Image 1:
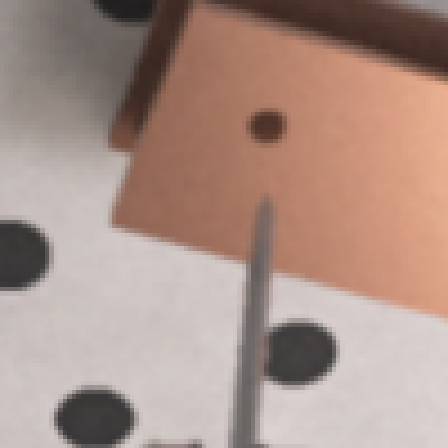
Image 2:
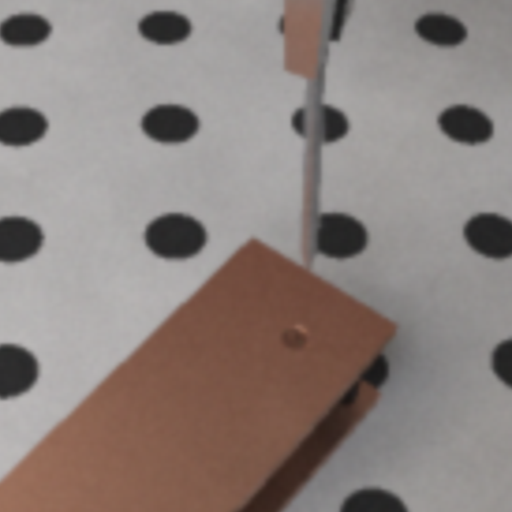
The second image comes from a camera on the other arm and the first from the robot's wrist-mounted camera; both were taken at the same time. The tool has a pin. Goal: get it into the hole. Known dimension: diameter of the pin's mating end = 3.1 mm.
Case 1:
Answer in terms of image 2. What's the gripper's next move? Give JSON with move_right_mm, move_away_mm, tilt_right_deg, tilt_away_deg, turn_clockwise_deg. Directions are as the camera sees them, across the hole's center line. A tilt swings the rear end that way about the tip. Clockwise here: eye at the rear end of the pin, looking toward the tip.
{"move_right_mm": -0.4, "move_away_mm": -1.8, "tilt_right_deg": 4, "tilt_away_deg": -10, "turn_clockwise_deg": 0}
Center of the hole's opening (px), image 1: (267, 127)
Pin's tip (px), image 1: (267, 194)
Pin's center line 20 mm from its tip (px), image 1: (257, 296)
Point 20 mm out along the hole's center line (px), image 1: (283, 202)
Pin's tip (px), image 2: (307, 270)
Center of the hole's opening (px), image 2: (295, 338)
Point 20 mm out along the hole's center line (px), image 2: (305, 271)
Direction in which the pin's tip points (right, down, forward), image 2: [0.07, 0.71, 0.70]
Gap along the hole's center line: 18 mm
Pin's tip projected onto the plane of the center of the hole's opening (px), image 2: (298, 331)
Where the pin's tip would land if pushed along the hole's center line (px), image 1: (253, 126)
